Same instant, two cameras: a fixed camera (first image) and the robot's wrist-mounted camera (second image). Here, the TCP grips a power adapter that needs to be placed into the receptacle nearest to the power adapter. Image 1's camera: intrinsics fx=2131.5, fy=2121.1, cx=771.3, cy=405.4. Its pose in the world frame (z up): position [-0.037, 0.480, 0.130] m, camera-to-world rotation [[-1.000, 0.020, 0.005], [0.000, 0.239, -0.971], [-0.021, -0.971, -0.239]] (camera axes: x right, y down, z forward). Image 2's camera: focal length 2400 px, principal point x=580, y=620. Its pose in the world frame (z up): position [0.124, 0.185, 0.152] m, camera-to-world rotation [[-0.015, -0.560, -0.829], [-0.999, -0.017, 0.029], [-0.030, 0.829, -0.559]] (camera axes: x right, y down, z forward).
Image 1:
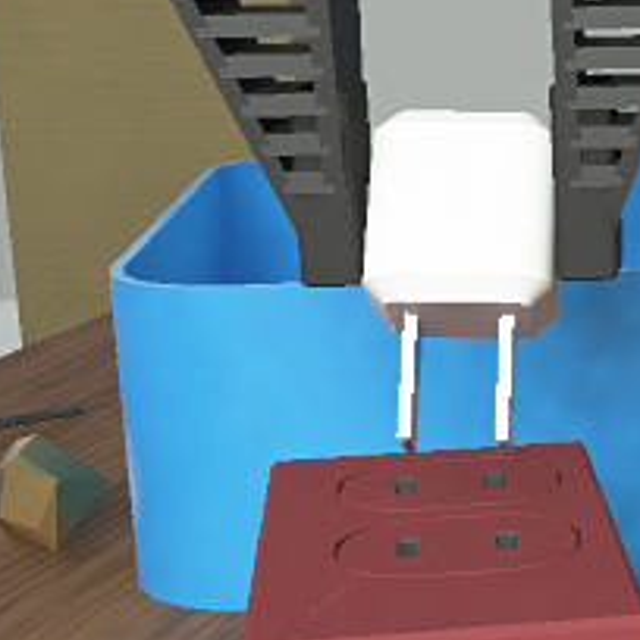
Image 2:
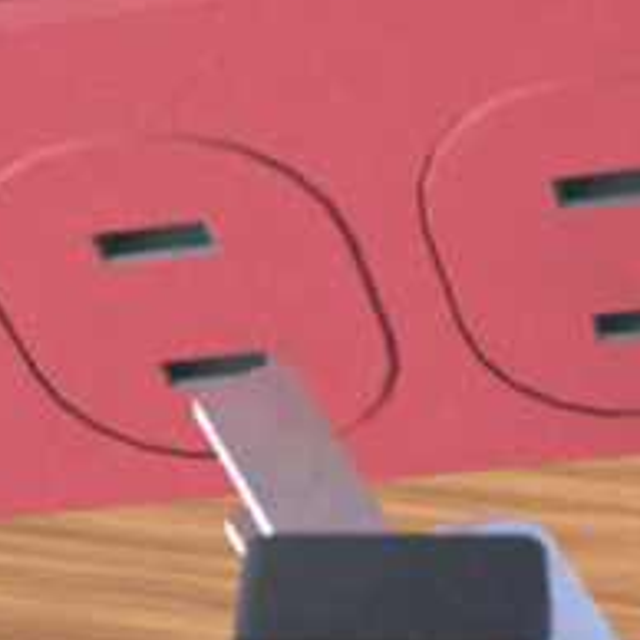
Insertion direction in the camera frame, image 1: [0.02, 0.97, 0.24]
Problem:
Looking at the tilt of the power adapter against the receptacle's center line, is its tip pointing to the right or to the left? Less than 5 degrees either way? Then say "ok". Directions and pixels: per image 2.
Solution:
Left
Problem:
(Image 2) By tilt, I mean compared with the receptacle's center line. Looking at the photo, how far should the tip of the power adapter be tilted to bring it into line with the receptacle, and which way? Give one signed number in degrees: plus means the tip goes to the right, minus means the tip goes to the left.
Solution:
30°
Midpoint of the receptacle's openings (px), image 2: x=188, y=309
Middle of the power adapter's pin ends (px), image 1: x=455, y=447
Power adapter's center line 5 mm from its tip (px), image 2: x=288, y=499
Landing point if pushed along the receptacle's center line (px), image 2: x=273, y=304
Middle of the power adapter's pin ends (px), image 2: x=254, y=442
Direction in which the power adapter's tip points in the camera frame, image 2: [-0.48, -0.74, 0.47]
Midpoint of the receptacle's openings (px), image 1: x=458, y=544
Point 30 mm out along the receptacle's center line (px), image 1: x=445, y=318
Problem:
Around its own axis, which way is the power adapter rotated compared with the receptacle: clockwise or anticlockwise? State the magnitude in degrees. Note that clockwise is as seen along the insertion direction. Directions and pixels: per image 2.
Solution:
9 degrees clockwise
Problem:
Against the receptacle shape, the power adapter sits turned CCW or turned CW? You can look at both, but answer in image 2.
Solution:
CW
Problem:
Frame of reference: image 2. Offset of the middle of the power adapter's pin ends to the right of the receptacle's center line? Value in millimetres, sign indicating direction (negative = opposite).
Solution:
5.4
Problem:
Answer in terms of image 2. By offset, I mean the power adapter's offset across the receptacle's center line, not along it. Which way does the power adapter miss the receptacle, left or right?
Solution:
right
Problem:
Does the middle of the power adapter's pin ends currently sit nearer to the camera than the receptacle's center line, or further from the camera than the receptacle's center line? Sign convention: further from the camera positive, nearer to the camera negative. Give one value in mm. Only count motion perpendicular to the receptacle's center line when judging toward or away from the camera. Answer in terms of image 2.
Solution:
-1.9
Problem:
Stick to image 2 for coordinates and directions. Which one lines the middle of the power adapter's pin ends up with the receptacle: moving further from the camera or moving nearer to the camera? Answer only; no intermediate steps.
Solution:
Further
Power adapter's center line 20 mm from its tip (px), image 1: x=462, y=304
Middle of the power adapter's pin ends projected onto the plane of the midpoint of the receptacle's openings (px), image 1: x=460, y=531
